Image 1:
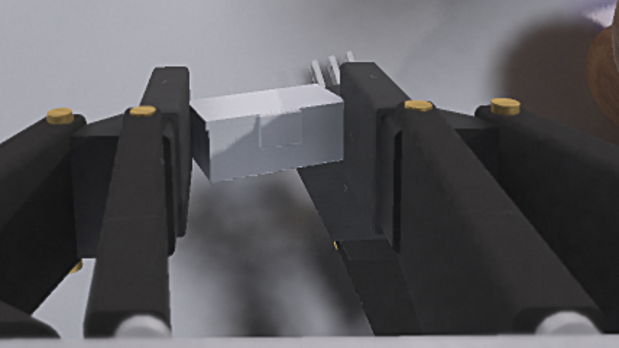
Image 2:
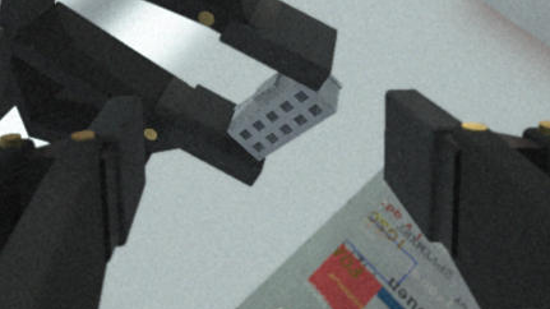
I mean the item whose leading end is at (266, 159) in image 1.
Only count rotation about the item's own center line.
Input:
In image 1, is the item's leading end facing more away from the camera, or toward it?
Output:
Away

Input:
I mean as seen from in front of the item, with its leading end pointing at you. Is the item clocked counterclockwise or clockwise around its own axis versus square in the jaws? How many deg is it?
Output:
Clockwise, 19.2°
